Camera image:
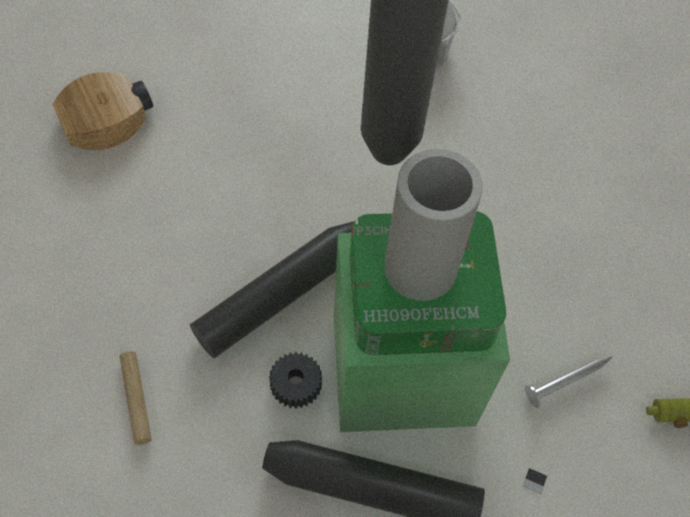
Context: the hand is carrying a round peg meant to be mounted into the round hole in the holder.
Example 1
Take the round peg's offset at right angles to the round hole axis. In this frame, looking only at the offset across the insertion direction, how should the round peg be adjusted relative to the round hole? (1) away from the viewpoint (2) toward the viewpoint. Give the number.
2
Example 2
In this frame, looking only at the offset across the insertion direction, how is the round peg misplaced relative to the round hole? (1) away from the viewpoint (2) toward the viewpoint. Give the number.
1
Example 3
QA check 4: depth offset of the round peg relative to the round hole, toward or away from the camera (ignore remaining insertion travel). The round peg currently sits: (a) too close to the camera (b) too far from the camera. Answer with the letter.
b
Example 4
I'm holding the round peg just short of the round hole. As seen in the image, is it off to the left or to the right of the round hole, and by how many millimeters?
To the left, 20.3 mm
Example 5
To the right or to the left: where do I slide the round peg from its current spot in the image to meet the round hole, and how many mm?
To the right, 20.3 mm
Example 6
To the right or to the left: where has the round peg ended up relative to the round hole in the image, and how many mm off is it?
To the left, 20.3 mm
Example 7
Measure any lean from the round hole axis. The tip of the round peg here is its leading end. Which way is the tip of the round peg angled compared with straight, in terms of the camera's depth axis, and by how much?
Away from the camera, 2°
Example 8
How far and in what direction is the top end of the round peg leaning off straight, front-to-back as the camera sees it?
2° toward the camera
